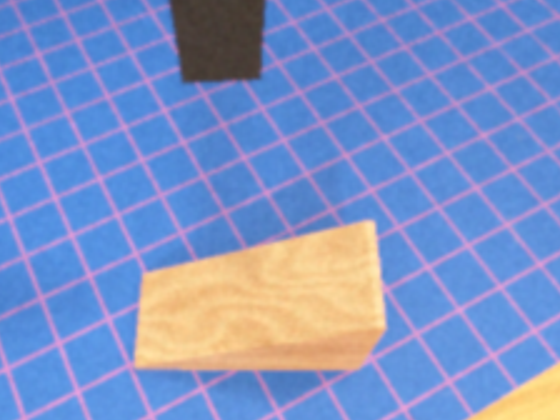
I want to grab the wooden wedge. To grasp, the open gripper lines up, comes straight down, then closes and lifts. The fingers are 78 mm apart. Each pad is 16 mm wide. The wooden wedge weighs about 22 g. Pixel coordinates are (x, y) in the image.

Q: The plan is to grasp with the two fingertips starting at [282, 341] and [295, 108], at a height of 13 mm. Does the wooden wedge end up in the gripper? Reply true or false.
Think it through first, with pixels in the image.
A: Way in: a finger hits the wooden wedge at [318, 329].
Answer: false
